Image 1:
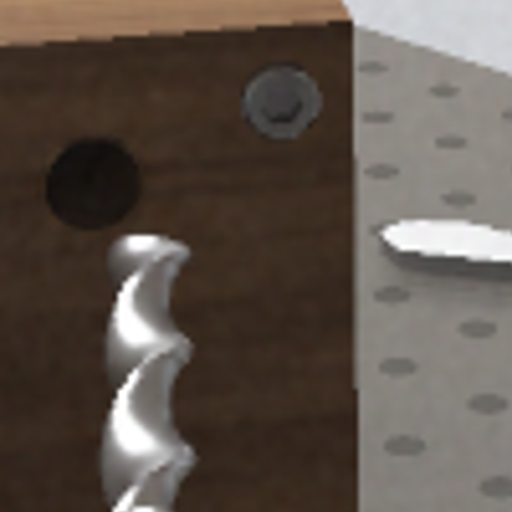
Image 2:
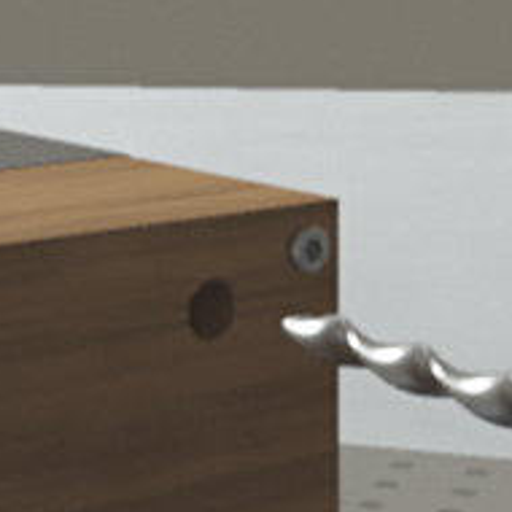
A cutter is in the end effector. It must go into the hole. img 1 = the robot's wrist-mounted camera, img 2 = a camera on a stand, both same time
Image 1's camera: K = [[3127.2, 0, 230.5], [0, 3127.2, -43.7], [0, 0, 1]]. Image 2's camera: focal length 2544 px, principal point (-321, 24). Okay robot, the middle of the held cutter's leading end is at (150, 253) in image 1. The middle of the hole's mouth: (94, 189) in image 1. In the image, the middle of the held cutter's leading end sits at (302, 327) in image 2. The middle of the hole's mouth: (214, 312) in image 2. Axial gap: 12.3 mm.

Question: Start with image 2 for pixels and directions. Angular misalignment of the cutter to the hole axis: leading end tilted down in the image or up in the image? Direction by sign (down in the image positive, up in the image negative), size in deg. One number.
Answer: -3
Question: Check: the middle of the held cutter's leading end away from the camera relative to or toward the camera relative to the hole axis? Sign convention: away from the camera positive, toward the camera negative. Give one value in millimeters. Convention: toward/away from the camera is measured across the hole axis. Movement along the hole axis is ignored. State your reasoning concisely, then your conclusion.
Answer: Image 2: leading end at (302, 327), hole at (214, 312)
Image 1: leading end at (150, 253), hole at (94, 189)
Let g be the gap along the axis, d the offset away from image 2's camera, and s the offset downward in image 2
s ≈ -1.0 mm
In image 2 it looks 9.9 mm out along the axis: 0.66 g + 0.76 d = 9.9
In image 1 it looks 2.6 mm across the axis (right is positive): 0.86 d - 0.52 s = 2.6
Solving: g = 12.2 mm, d = 2.4 mm
So: +2.4
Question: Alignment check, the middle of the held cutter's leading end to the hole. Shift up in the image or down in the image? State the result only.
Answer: down
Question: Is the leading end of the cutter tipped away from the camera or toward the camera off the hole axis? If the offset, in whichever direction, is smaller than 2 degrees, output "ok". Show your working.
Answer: Leading end at (302, 327)
30 mm back along its center line: (471, 386)
If it were straight, that would be at (500, 381)
The difference has a component of 25.0 px toward the camera
At about 7.05 px/mm, that's 25.0 / 7.05 = 3.5 mm
Its tail end leans asin(3.5 / 30) = 7° that way, so its leading end points away from the camera
So: away
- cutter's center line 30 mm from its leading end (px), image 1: (148, 463)
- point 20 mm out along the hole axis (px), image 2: (332, 344)
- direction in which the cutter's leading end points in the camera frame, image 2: [-0.35, -0.09, 0.93]
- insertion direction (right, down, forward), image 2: [-0.46, -0.08, 0.88]
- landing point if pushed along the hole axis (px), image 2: (232, 308)
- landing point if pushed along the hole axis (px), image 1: (130, 185)
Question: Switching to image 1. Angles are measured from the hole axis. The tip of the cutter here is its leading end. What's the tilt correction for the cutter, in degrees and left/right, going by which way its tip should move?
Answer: 7° left
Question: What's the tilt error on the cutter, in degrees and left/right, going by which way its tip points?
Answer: 7° right
